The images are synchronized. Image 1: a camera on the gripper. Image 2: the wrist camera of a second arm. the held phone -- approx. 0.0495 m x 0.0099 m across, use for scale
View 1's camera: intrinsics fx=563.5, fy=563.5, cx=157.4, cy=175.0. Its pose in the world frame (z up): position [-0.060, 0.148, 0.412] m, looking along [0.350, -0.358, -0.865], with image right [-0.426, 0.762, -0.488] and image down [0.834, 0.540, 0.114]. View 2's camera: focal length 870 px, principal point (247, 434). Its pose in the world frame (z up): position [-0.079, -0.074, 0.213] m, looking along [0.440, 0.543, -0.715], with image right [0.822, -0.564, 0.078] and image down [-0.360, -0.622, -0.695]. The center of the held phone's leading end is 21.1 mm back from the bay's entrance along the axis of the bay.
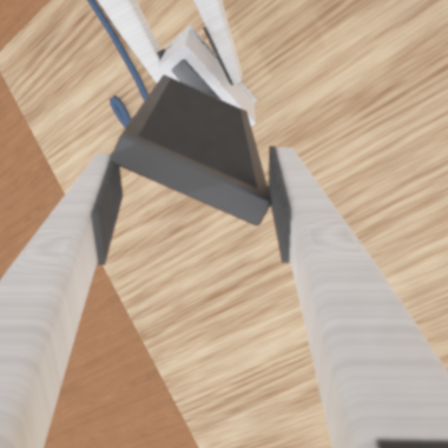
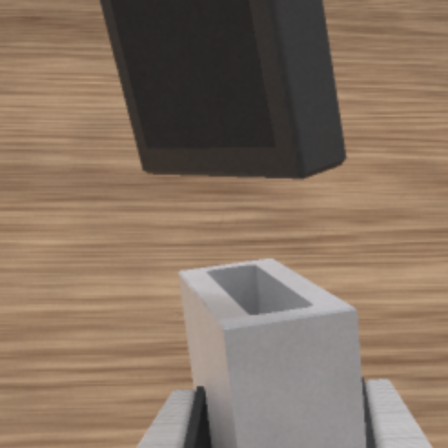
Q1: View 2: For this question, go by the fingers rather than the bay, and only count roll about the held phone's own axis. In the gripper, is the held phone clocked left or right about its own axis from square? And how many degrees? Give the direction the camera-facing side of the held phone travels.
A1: left, 26 degrees
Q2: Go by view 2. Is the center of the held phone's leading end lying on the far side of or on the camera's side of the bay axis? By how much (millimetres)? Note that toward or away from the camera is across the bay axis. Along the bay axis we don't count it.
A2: camera's side, 5 mm
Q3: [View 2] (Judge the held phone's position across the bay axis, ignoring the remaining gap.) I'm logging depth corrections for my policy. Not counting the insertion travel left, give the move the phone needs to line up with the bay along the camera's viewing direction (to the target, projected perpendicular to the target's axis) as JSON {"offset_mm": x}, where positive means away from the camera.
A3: {"offset_mm": 5}
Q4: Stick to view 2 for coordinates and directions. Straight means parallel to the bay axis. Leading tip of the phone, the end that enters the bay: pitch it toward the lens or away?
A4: Toward the lens
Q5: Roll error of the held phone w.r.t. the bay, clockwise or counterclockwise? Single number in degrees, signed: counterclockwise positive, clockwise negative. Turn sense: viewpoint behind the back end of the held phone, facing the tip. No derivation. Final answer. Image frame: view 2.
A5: 24
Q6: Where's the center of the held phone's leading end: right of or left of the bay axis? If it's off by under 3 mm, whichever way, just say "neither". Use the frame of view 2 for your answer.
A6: neither
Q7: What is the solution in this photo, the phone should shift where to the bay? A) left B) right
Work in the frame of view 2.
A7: B
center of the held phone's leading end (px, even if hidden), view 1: (201, 100)
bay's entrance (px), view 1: (206, 96)
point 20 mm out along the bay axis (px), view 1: (205, 107)
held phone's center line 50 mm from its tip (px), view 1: (199, 120)
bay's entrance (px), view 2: (252, 286)
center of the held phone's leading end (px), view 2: (234, 170)
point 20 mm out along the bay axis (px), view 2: (240, 174)
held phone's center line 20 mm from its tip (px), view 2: (208, 46)
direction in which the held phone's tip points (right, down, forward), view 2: [0.20, 0.88, 0.43]
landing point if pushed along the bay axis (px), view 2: (247, 291)
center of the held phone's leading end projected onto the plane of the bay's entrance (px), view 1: (203, 89)
